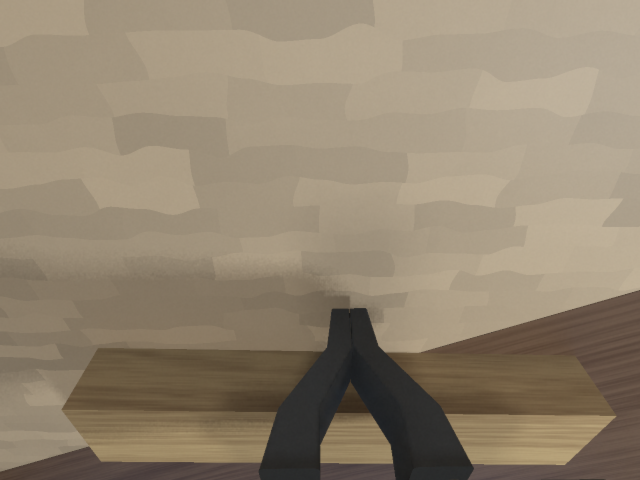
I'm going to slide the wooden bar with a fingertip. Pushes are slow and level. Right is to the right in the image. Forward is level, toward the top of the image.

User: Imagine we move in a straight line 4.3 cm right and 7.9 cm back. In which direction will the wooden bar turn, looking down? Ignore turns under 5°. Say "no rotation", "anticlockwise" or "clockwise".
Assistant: clockwise

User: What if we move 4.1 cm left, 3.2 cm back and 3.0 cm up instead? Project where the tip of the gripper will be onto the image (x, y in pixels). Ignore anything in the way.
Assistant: (232, 457)
